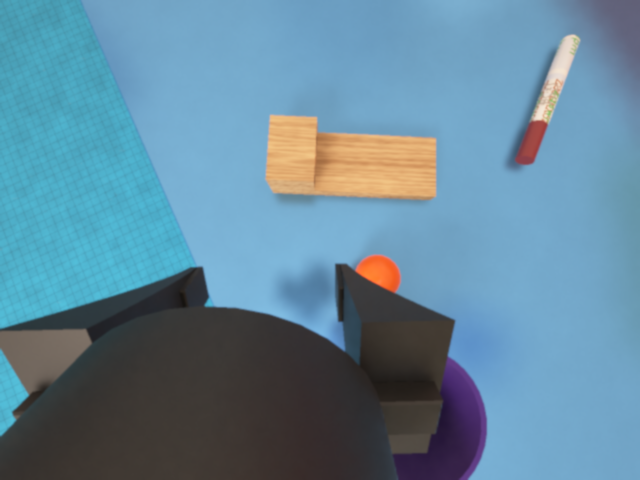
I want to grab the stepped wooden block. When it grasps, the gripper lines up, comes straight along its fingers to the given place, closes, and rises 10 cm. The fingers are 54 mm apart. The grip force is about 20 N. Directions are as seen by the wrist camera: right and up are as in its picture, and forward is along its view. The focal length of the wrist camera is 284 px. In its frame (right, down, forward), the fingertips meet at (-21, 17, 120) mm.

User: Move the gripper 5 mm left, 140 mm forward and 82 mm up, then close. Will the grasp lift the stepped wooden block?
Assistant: Yes.

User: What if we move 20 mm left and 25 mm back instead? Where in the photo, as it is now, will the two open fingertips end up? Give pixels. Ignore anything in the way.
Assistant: (115, 293) and (278, 289)

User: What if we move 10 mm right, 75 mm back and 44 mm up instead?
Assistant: (79, 73) and (422, 67)

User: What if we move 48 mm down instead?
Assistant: (206, 396) and (334, 393)

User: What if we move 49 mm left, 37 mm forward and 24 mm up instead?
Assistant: (143, 229) and (242, 226)

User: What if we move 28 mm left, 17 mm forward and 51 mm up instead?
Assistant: (161, 170) and (274, 167)

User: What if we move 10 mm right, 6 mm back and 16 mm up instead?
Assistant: (225, 244) and (361, 241)

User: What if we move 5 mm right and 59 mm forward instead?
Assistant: (251, 268) and (337, 266)

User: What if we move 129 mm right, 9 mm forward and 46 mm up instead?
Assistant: (499, 176) and (617, 173)
